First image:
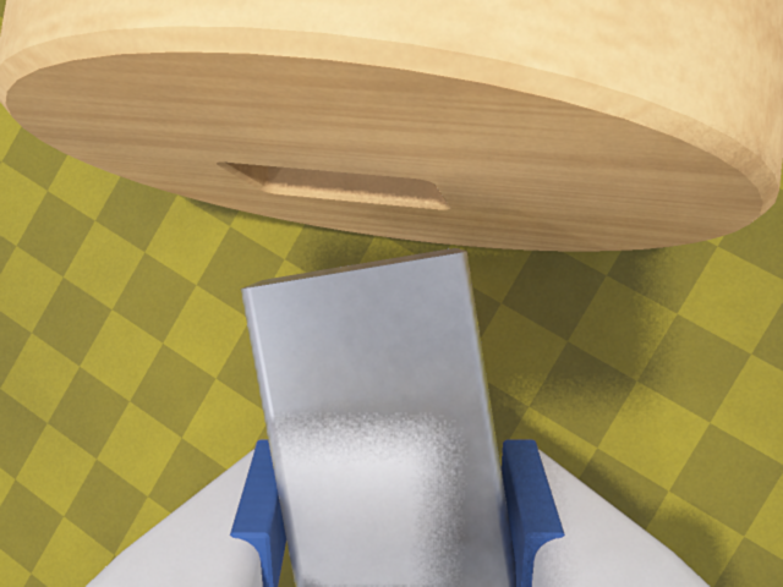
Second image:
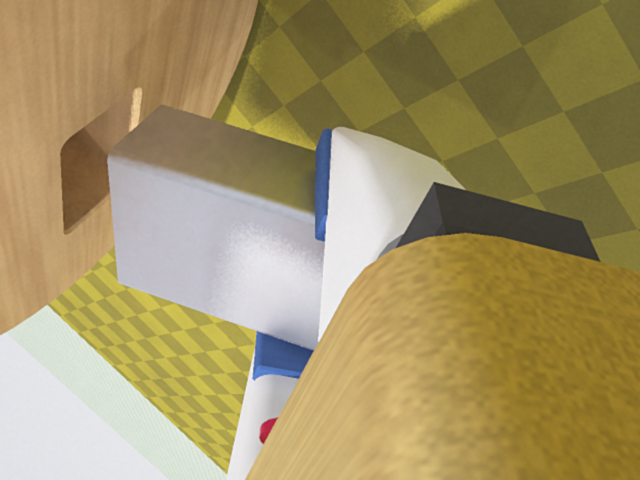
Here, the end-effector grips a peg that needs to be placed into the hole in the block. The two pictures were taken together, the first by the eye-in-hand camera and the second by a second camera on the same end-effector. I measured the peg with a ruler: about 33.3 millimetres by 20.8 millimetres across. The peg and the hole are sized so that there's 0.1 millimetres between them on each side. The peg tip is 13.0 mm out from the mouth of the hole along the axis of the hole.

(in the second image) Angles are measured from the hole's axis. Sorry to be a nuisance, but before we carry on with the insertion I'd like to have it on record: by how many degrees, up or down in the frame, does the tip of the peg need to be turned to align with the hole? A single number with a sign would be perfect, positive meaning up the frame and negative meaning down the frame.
+18°
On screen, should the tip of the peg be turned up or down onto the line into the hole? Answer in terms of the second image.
up
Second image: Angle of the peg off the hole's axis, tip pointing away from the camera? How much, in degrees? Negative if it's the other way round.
+8
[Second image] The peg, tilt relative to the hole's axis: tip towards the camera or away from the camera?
away
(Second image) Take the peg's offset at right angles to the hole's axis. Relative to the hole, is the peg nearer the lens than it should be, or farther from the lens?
Nearer
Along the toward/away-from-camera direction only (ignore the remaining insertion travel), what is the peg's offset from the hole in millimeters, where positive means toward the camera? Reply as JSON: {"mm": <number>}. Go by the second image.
{"mm": 6.8}
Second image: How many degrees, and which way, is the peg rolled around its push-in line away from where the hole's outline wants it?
12° clockwise.
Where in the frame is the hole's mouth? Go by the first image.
(338, 187)
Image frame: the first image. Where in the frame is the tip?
(356, 267)
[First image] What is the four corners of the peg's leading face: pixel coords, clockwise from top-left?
(237, 289), (263, 279), (455, 247), (468, 251)
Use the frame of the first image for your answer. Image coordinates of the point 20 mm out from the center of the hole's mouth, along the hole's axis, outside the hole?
(321, 307)
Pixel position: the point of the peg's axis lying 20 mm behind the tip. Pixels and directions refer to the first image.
(377, 390)
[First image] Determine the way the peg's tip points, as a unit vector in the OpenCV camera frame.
[-0.16, -0.98, -0.09]
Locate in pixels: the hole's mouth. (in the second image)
(101, 165)
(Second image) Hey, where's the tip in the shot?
(141, 196)
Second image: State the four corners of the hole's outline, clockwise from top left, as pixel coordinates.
(62, 145), (140, 87), (129, 180), (66, 235)
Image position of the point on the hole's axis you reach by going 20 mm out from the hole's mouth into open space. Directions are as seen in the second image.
(175, 220)
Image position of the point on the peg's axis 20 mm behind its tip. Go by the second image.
(232, 226)
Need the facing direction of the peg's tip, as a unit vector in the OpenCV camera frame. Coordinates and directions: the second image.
[-0.94, -0.30, 0.12]
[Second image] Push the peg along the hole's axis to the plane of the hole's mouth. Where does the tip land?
(90, 158)
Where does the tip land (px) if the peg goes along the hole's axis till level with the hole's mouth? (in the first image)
(367, 185)
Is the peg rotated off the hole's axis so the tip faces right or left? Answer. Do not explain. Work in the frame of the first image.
left
